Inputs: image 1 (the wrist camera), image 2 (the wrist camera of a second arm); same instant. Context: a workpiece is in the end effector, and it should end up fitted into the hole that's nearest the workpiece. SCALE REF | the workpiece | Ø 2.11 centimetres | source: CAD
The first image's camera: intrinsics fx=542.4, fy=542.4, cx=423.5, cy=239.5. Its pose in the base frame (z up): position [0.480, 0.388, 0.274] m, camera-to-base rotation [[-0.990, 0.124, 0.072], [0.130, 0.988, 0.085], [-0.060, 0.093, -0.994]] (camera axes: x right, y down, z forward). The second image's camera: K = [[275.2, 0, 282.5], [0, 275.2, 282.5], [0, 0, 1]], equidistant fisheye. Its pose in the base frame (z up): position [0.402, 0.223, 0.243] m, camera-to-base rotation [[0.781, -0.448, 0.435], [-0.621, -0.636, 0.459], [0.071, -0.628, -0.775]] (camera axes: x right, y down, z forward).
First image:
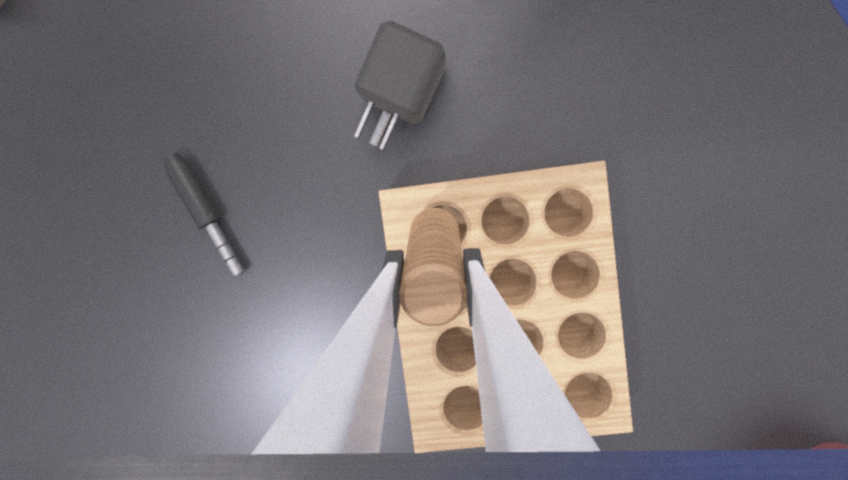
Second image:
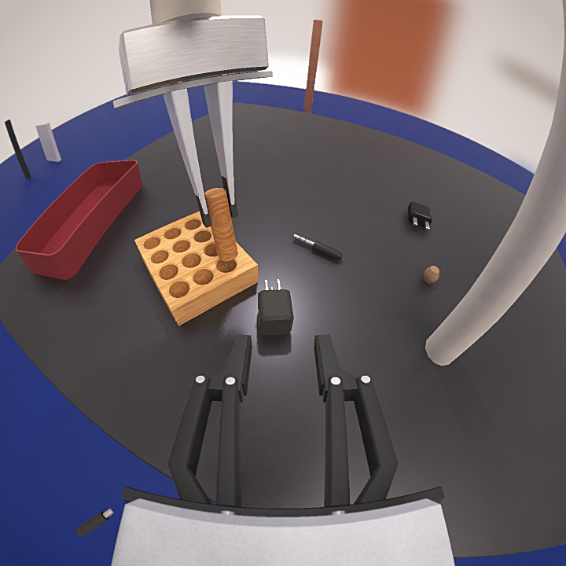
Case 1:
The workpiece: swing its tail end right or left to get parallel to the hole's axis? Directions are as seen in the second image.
Right

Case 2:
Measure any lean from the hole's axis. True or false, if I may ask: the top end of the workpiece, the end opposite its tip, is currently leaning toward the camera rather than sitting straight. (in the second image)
False

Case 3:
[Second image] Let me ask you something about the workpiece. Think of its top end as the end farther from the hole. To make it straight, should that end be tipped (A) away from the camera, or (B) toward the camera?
B

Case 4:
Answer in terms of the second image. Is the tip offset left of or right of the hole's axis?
Right
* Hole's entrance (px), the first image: (443, 228)
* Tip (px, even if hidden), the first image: (434, 230)
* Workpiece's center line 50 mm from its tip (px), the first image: (433, 271)
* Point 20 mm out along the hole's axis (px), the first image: (441, 232)
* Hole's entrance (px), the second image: (226, 263)
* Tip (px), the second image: (228, 256)
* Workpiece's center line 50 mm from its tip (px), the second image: (219, 213)
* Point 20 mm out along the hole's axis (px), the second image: (224, 250)
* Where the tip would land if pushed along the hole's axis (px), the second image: (229, 262)
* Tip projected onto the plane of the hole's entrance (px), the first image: (435, 228)
